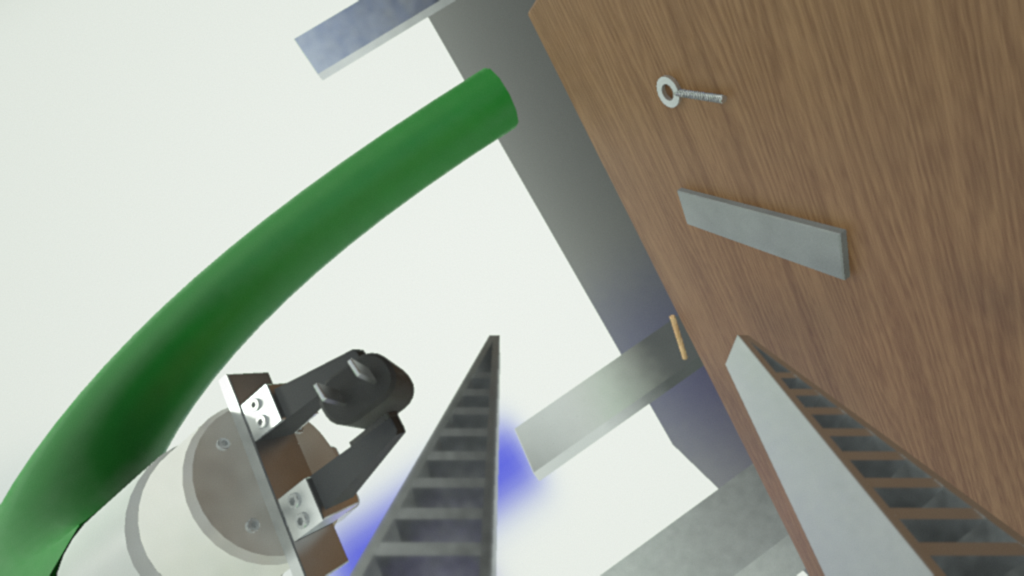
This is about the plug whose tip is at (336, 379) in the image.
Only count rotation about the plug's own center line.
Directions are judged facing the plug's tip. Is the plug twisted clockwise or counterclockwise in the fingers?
Counterclockwise

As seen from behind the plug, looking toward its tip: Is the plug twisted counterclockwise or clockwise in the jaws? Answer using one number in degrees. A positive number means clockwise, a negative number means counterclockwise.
5

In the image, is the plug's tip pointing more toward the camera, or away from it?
Toward
